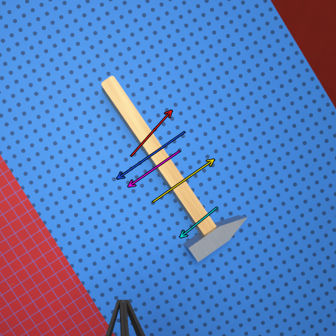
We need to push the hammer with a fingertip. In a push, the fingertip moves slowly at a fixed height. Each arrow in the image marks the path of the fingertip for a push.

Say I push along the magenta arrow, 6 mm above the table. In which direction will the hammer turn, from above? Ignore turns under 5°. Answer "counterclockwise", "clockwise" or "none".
counterclockwise
